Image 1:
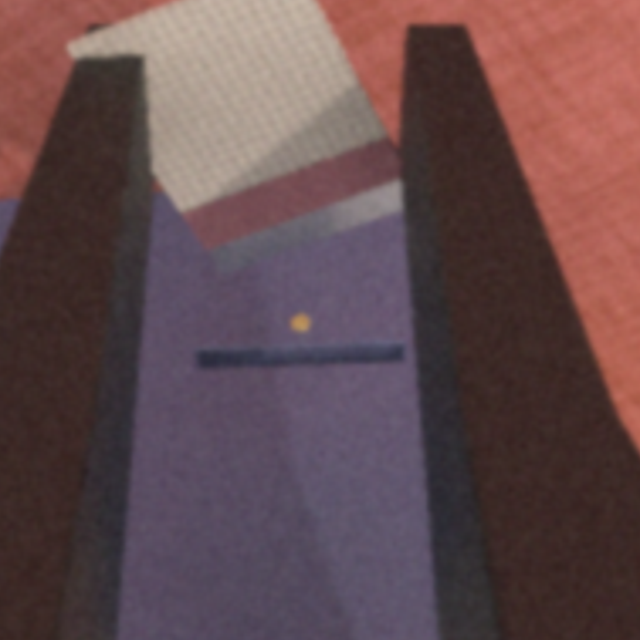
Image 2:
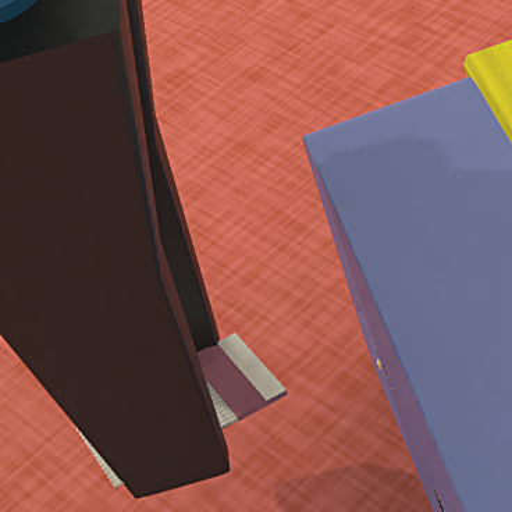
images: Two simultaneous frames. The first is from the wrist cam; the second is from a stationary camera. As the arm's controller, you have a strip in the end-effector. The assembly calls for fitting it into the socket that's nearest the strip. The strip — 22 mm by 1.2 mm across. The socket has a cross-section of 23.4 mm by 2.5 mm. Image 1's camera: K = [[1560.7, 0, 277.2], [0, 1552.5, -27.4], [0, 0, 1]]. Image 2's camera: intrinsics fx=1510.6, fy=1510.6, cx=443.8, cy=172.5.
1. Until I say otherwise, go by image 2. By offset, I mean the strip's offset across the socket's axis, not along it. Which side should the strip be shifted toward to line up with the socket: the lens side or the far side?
the lens side
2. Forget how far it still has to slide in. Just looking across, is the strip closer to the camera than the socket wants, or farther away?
farther away
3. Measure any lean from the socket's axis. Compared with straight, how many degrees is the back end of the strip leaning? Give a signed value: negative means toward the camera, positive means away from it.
-13°
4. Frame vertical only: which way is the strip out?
Toward the top
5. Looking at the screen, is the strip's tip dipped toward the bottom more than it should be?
No
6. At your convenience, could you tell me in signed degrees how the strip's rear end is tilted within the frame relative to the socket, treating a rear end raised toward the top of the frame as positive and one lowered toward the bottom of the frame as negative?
-8°
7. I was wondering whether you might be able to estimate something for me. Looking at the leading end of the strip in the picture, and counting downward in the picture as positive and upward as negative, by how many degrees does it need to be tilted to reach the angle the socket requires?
+8°
